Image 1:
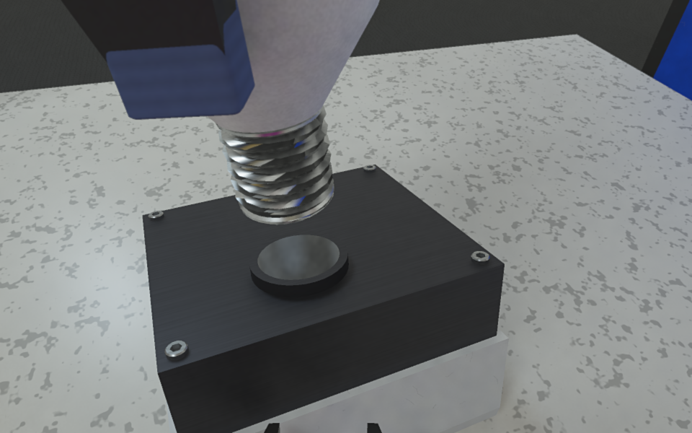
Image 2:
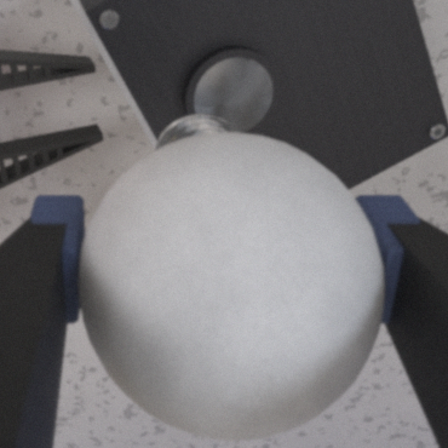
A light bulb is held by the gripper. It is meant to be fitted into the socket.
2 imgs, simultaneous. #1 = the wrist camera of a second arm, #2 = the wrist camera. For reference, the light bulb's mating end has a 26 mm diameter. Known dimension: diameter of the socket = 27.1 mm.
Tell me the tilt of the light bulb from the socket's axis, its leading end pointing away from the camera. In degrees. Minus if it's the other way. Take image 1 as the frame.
10
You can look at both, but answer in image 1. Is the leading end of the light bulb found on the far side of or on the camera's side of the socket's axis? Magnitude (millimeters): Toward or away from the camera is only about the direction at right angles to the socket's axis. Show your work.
Image 1: leading end at (287, 195), socket at (298, 255)
Image 2: leading end at (198, 153), socket at (233, 97)
Let g be the gap along the axis, d the offset away from image 1's camera, and s the offset to the right in image 1
s ≈ -1.2 mm
In image 1 it looks 15.9 mm out along the axis: 0.85 g + 0.53 d = 15.9
In image 2 it looks -17.9 mm across the axis (right is positive): 0.88 d - 0.48 s = -17.9
Solving: g = 31.8 mm, d = -21.0 mm
Answer: 21.0 mm to the camera's side
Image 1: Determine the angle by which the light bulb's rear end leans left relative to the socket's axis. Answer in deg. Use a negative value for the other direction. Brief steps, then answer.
Leading end at (287, 195)
30 mm back along its center line: (265, 88)
If it were straight, that would be at (272, 80)
The difference has a component of 7.7 px left
At about 4.4 px/mm, that's 7.7 / 4.4 = 1.8 mm
Its rear end leans asin(1.8 / 30) = 3° that way, so its leading end points right
Answer: 3
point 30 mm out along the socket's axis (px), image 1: (288, 172)
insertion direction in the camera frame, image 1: [0.06, 0.88, 0.47]
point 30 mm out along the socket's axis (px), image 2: (266, 133)
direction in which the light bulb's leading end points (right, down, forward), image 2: [0.00, -0.42, 0.91]
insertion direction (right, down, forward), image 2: [-0.18, -0.43, 0.88]
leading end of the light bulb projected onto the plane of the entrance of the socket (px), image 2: (172, 112)
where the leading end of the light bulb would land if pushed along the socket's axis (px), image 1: (299, 294)
